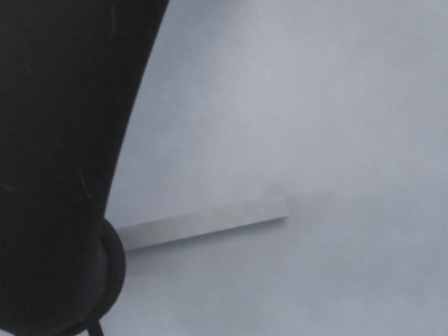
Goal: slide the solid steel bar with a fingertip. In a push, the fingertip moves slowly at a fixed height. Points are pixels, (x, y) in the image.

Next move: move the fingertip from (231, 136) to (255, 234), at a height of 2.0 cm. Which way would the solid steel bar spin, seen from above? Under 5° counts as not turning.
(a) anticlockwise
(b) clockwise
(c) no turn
b
